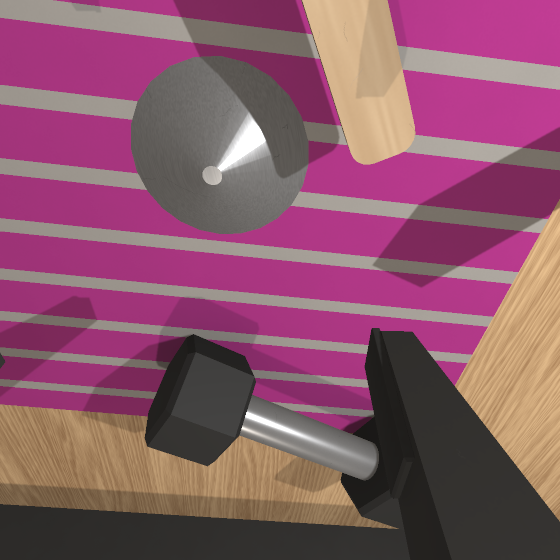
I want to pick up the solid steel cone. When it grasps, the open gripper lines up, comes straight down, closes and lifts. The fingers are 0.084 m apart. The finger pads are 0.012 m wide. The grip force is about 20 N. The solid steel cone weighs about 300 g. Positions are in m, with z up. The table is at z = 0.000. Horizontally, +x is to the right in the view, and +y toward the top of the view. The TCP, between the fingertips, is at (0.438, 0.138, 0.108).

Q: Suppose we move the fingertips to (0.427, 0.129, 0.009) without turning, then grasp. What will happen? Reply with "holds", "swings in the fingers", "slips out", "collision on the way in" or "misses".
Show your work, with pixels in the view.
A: Open fingertips: (115, 197) and (305, 199)
Their height above the table: 0.009 m
Way in: clear.
The fingers overlap it by 0.009 m from their tips.
They meet a corner or a slope.
That's too steep for friction to hold.
Answer: slips out

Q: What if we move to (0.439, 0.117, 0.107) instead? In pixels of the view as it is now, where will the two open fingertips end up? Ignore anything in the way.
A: (36, 395) and (361, 400)

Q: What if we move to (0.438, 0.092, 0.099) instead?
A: (74, 426) and (343, 431)

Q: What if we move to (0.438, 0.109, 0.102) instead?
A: (52, 398) and (350, 402)
